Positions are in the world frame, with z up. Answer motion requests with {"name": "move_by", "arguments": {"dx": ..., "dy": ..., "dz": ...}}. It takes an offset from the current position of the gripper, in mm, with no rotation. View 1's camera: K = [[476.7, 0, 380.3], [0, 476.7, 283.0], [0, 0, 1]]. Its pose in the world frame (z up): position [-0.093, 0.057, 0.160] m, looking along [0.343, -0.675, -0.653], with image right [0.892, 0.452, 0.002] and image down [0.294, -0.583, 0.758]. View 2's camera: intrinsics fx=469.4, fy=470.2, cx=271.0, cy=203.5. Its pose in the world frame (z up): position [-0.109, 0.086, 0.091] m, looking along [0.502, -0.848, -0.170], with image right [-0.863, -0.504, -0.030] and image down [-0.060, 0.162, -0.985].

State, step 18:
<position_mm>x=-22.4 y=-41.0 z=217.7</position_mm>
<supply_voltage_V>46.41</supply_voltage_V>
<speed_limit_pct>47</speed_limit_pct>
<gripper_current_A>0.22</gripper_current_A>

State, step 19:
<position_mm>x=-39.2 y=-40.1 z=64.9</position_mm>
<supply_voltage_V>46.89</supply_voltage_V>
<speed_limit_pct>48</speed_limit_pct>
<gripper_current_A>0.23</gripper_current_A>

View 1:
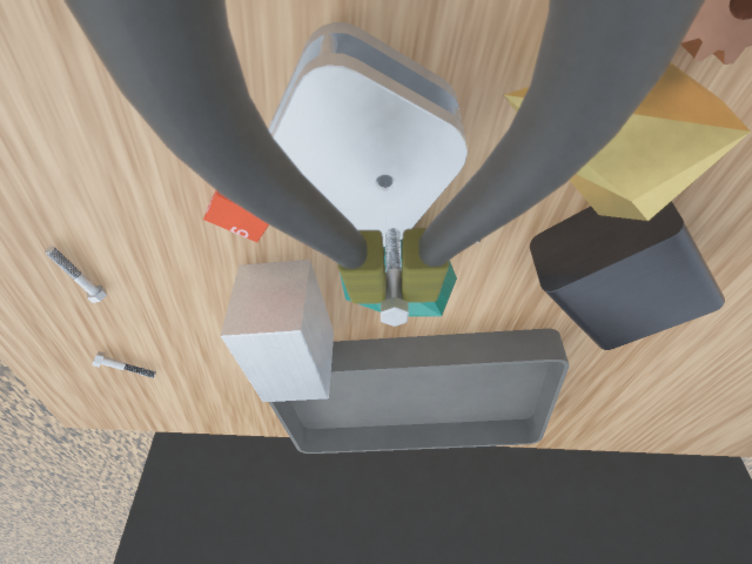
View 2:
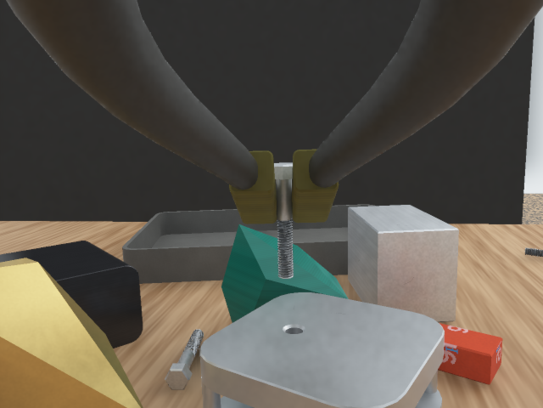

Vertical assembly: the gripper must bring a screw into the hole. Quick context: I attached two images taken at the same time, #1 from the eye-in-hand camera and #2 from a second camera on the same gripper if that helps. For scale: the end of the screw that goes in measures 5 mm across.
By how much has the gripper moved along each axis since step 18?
x=-16.8 y=0.9 z=-152.8
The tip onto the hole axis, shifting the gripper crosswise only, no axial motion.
{"name": "move_by", "arguments": {"dx": -7.1, "dy": 8.7, "dz": 0.0}}
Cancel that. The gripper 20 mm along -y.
{"name": "move_by", "arguments": {"dx": 0.0, "dy": -20.0, "dz": 0.0}}
